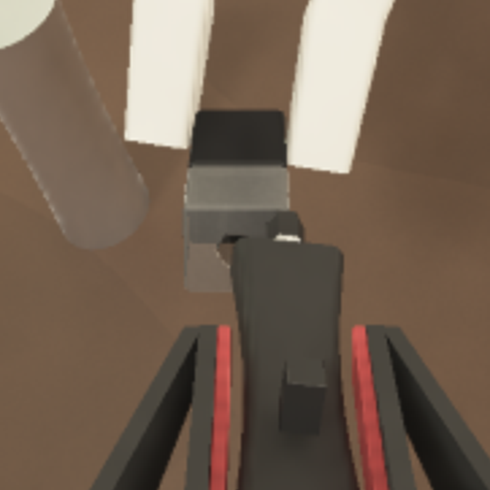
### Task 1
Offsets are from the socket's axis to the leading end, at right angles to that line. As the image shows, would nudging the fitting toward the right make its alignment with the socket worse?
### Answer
Yes

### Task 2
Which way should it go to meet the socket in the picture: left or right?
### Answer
Left

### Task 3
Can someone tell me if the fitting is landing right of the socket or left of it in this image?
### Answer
It's landing right of it.

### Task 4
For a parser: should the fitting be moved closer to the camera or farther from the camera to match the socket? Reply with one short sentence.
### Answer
It should be moved farther from the camera.
